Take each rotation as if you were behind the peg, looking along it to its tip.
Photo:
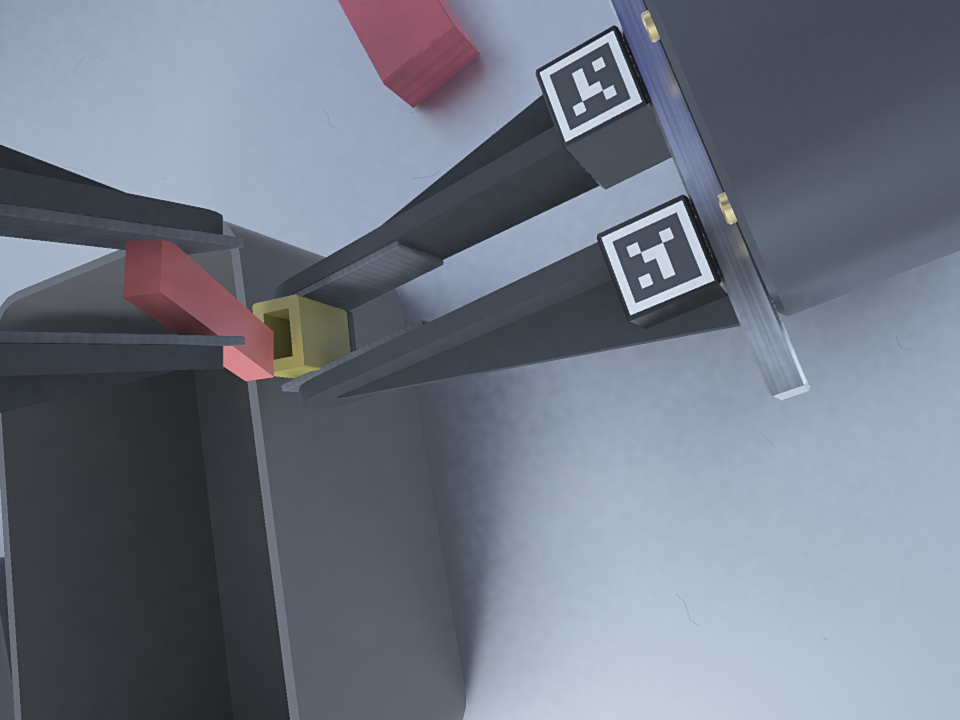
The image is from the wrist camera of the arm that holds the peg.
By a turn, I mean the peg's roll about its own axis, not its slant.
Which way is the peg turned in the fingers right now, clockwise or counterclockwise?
counterclockwise
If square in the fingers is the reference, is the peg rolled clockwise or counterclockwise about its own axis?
counterclockwise
